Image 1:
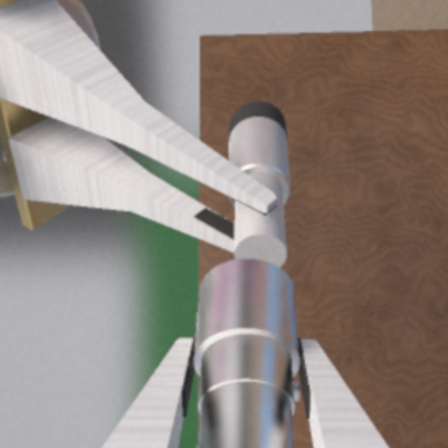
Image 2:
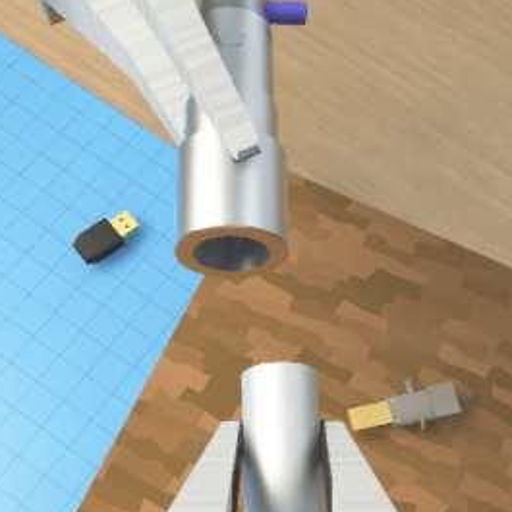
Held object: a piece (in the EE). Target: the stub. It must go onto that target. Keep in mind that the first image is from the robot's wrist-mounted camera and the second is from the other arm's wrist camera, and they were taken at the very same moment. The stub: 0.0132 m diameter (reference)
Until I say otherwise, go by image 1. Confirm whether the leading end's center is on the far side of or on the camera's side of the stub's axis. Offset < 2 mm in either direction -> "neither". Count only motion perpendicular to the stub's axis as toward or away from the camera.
camera's side
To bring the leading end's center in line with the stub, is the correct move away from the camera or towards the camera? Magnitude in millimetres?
8.0 mm away
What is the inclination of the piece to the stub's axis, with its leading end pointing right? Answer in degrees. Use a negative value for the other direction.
0
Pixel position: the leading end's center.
(247, 292)
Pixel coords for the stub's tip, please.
(260, 254)
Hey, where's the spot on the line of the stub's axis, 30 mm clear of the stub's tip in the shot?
(262, 346)
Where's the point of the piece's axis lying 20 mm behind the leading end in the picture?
(246, 365)
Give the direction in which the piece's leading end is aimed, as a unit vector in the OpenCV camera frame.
[0.01, -0.70, 0.72]
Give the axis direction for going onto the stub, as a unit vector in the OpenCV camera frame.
[0.01, -0.68, 0.73]
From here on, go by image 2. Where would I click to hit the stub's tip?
(279, 374)
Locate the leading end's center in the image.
(231, 254)
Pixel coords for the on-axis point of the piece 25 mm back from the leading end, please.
(231, 135)
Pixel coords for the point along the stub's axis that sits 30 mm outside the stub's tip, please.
(273, 222)
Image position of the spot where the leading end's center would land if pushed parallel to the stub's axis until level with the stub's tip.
(233, 369)
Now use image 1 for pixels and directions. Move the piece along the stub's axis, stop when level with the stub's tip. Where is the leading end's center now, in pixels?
(247, 229)
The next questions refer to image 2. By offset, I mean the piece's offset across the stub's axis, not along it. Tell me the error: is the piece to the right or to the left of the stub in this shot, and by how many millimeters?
To the left, 7.8 millimeters
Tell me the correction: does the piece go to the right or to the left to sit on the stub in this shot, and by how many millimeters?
To the right, 7.8 millimeters
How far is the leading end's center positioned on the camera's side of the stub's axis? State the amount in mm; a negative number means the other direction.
3.6
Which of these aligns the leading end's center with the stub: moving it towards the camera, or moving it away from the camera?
away
